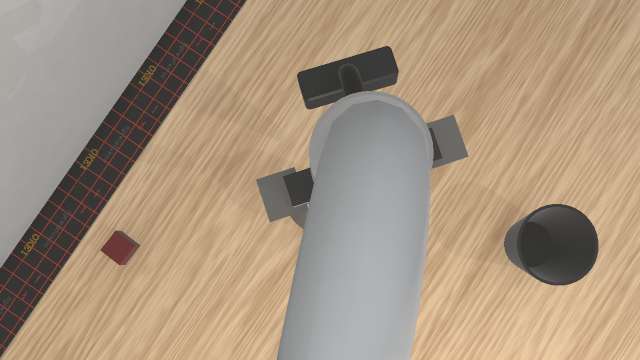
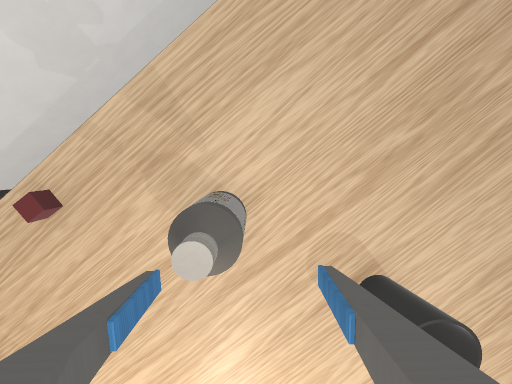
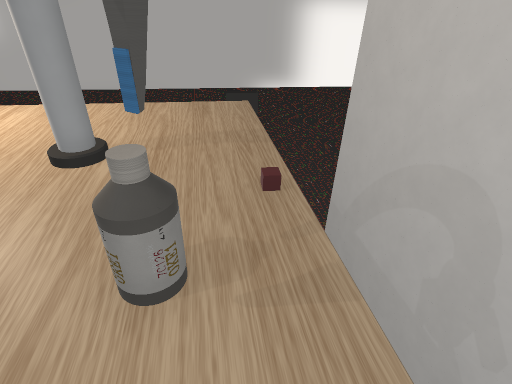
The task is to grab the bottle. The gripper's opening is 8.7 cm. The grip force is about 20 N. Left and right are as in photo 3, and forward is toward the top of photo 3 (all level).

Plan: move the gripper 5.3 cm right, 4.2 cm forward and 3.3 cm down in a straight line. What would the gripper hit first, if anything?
Nothing
